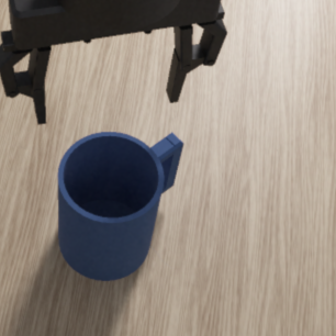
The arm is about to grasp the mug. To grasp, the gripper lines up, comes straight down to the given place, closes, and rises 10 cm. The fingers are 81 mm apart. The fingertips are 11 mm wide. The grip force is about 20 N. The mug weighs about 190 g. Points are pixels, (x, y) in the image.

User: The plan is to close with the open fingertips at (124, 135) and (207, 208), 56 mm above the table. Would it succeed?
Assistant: Yes.
